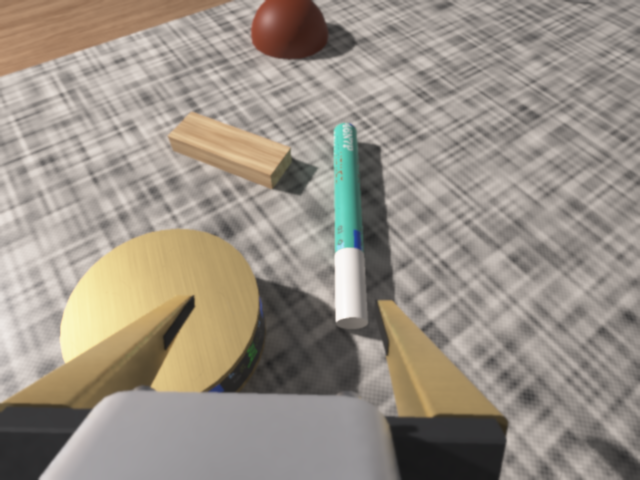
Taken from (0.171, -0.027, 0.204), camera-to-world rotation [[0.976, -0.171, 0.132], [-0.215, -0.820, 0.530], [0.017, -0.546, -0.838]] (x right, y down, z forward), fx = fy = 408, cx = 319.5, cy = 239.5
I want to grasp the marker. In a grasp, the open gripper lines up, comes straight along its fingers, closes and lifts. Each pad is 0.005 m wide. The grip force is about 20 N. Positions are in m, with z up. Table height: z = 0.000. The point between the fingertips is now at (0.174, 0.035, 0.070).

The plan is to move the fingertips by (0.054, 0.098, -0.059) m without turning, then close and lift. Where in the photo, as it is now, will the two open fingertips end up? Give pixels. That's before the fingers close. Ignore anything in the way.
(297, 182) and (400, 185)

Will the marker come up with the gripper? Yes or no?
Yes
